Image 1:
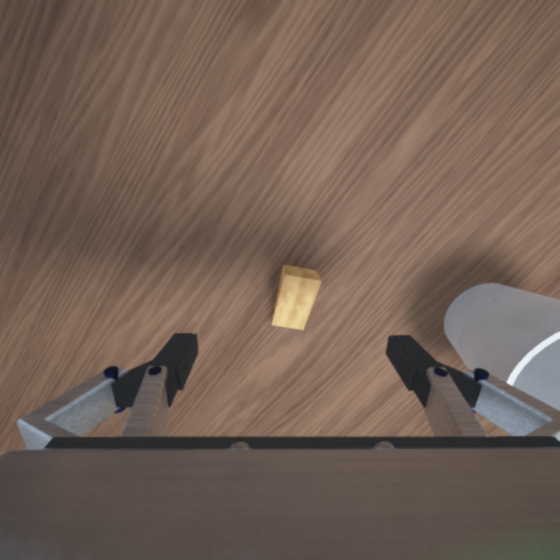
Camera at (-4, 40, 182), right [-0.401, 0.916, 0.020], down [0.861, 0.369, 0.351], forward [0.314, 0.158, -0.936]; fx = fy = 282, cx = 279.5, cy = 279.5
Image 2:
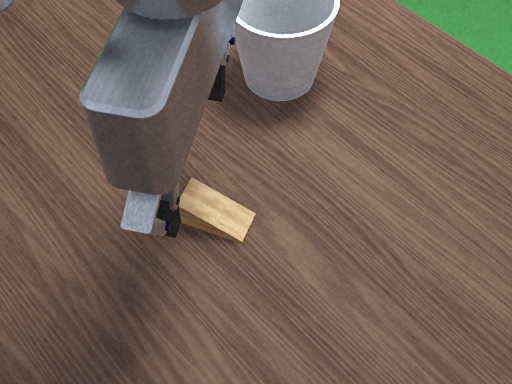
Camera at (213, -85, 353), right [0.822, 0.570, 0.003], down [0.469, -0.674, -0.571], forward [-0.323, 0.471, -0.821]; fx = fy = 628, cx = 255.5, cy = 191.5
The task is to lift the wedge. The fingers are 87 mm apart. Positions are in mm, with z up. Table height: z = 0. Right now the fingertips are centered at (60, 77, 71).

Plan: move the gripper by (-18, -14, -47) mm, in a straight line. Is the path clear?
Yes

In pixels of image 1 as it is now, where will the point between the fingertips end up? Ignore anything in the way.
(279, 266)

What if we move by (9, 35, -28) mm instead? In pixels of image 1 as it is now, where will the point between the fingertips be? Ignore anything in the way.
(338, 348)

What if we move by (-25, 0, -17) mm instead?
(311, 284)

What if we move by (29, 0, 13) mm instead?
(268, 410)

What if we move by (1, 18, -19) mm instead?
(321, 336)

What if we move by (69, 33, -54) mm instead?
(290, 391)

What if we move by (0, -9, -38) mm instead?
(275, 302)
